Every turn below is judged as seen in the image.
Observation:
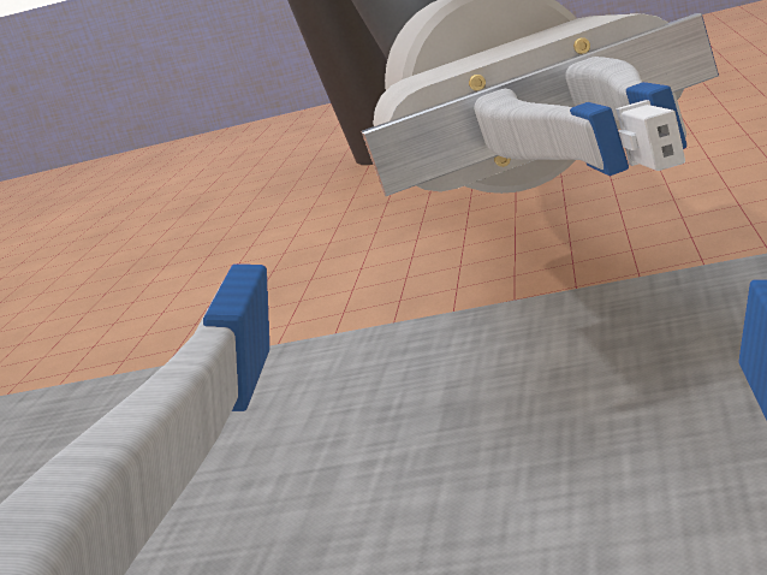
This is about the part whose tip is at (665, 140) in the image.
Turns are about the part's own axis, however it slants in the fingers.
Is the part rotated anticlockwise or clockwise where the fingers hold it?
clockwise
